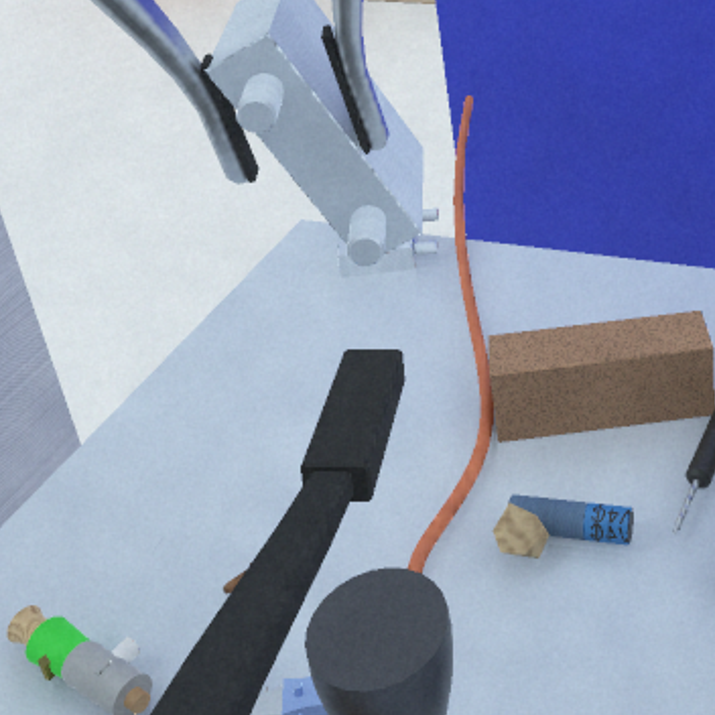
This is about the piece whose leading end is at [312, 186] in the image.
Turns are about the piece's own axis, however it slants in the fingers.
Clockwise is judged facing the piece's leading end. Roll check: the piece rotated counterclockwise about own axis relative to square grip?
yes
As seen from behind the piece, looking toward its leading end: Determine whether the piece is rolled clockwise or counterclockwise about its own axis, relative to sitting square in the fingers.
clockwise
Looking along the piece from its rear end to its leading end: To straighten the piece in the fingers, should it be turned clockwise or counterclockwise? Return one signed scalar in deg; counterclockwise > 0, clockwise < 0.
+17.5
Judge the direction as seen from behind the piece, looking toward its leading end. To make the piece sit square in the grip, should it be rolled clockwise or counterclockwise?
counterclockwise
